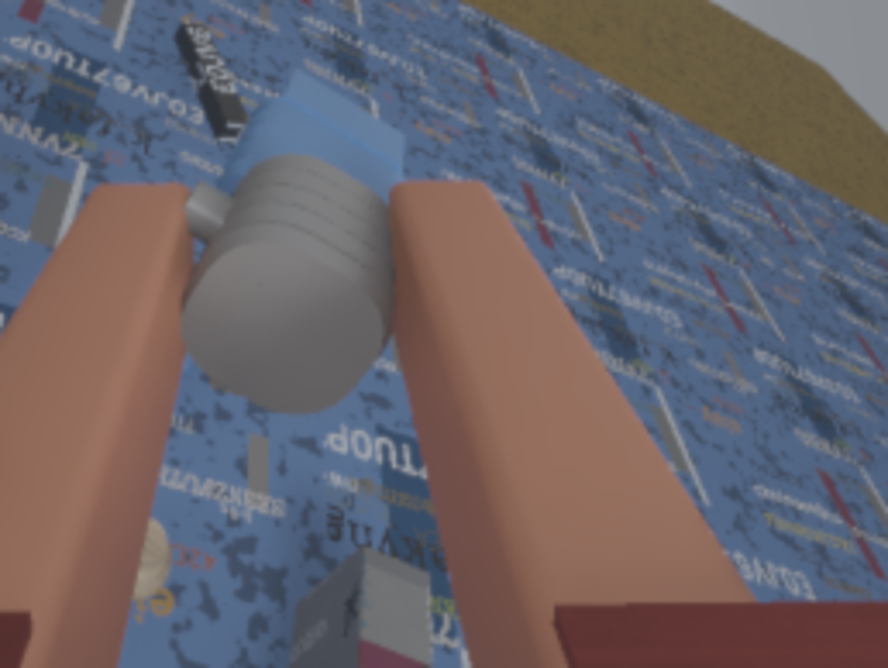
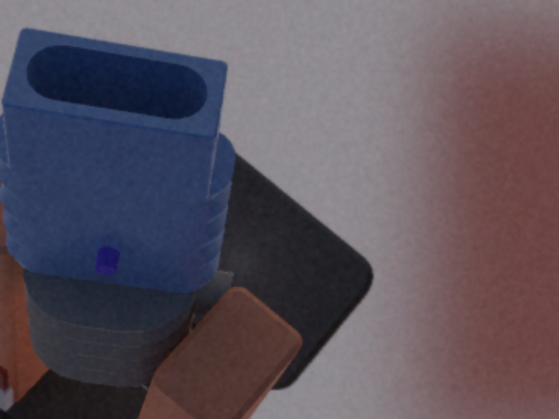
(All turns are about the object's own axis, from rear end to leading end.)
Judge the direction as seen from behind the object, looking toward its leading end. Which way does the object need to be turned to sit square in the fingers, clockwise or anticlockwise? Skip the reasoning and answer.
Anticlockwise

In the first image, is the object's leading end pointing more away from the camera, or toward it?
Away

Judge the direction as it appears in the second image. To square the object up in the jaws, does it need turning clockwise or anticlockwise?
Clockwise
